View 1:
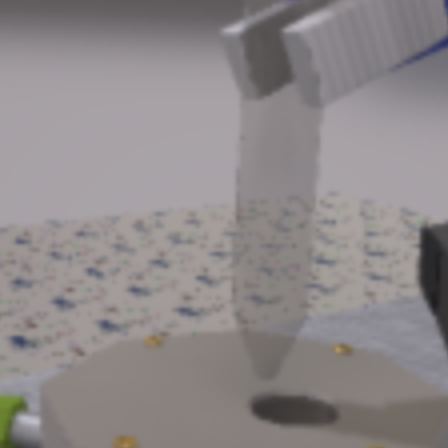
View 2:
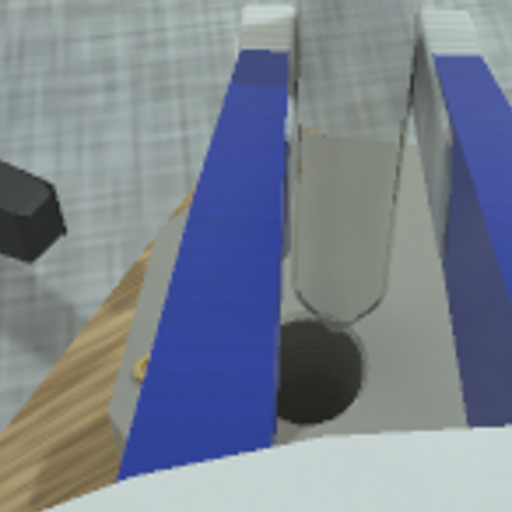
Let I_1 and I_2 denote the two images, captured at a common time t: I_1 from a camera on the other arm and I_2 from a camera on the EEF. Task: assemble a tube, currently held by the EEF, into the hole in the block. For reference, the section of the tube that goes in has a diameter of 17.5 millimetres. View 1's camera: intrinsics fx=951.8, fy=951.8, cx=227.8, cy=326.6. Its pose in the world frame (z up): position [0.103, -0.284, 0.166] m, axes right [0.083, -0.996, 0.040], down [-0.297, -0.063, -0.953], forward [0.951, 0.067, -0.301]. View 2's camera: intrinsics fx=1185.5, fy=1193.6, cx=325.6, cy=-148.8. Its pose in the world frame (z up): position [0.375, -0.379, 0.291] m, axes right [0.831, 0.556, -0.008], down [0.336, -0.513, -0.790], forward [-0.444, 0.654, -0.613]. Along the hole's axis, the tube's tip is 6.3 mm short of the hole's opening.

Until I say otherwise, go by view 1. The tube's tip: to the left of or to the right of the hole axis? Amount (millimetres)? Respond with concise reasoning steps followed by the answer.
Tip at (265, 377), hole at (295, 407)
Gap along the axis ≈ 6.3 mm
Pushed straight in, it lands at (264, 402)
Its miss has a component of 31.3 px to the left
Scale that way ≈ 4.33 px/mm
Offset = 31.3 / 4.33 = 7.2 mm
Answer: left, 7.2 mm

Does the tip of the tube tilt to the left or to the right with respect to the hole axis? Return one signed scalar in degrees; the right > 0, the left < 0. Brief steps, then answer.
Tip at (265, 377)
50 mm back along its center line: (278, 157)
If it were straight, that would be at (277, 158)
The difference has a component of 0.4 px to the right
At about 4.64 px/mm, that's 0.4 / 4.64 = 0.1 mm
Its tail end leans asin(0.1 / 50) = 0° that way
Answer: 0

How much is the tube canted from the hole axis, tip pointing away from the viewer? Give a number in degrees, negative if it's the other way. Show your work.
If it were straight, the tube would be seen about 70° from end-on
It's seen about 72° from end-on
Its tail end leans 72 - 70 = 2° away from the viewer, so its tip points toward the viewer
Answer: -2

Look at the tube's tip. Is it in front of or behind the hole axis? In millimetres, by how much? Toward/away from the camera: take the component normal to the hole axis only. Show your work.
View 1: tip at (265, 377), hole at (295, 407)
View 2: tip at (336, 321), hole at (307, 366)
Let g be the gap along the axis, d the offset away from view 1's camera, and s the offset to the right in view 1
s ≈ -7.2 mm
In view 1 it looks 6.4 mm out along the axis: 0.93 g + 0.38 d + 0.01 s = 6.4
In view 2 it looks 5.5 mm across the axis (right is positive): 0.81 d - 0.59 s = 5.5
Solving: g = 6.3 mm, d = 1.5 mm
Answer: behind, 1.5 mm
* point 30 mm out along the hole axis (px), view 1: (303, 281)
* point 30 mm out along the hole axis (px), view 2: (304, 272)
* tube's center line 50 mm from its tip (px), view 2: (349, 154)
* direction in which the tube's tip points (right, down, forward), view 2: [-0.03, 0.77, 0.64]
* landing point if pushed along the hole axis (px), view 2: (336, 340)
